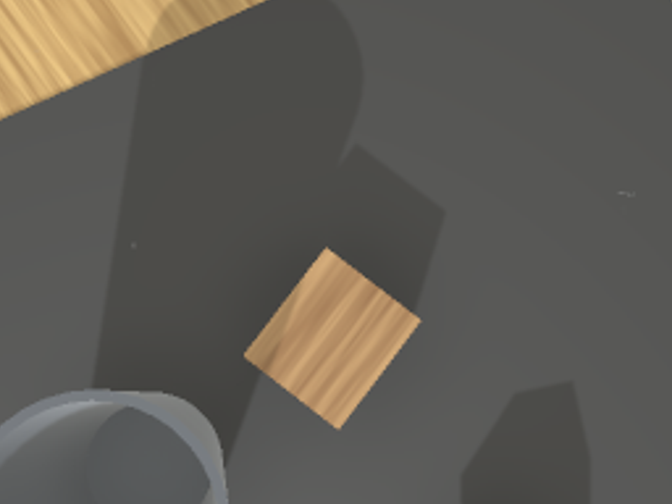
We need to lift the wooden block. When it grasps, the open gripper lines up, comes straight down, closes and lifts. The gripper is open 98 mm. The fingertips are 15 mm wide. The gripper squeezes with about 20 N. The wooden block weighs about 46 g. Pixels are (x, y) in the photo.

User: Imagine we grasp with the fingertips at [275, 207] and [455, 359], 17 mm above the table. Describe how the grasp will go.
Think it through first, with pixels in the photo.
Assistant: Way in: clear.
The fingers overlap it by 12 mm from their tips.
Width at the pads: 48 mm
Once gripped, the pads press on it head-on.
Weight: about 46 g
Center of mass: [331, 336], 25 mm horizontally from the middle of where it's gripped
The pads can hold that.
Answer: It's held firmly, and lifts cleanly.
